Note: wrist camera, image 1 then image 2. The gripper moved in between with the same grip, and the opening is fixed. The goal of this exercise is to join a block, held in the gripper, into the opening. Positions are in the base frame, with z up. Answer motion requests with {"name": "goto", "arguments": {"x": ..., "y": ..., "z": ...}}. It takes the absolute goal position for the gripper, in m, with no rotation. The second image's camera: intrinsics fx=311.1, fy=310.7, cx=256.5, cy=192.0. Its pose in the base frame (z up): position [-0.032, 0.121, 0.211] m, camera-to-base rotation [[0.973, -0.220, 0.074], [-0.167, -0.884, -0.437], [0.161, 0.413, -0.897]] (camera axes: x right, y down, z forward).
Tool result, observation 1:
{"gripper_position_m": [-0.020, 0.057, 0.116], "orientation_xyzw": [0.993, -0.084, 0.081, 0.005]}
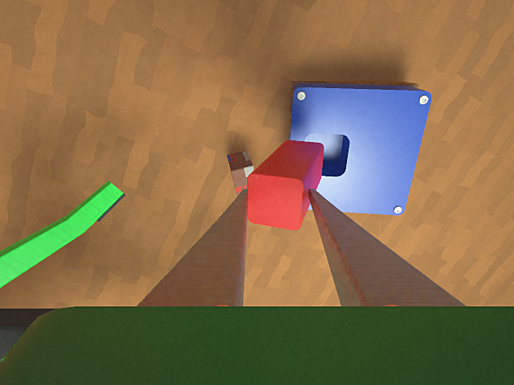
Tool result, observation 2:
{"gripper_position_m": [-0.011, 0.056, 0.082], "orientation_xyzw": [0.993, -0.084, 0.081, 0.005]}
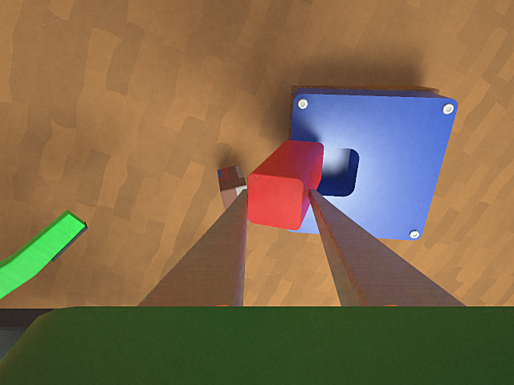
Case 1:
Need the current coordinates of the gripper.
[-0.011, 0.056, 0.082]

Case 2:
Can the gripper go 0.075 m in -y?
{"name": "goto", "arguments": {"x": -0.011, "y": -0.019, "z": 0.082}}

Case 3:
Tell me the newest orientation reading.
[0.993, -0.084, 0.081, 0.005]

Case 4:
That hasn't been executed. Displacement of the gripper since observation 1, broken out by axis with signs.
[0.009, -0.001, -0.034]
